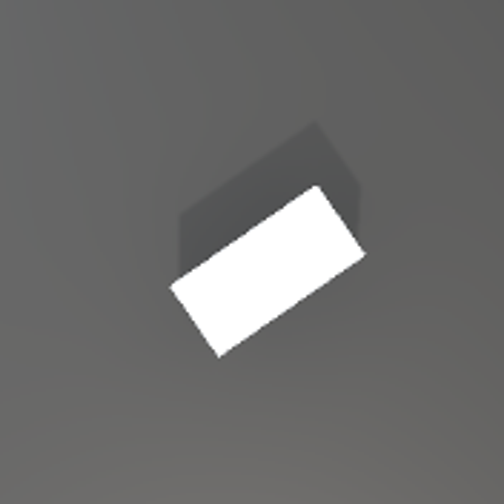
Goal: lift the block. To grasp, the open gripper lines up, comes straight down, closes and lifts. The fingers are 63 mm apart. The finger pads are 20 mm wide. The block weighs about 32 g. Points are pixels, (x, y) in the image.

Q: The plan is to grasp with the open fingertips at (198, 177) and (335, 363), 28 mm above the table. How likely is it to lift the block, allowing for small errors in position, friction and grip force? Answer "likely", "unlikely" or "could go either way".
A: likely
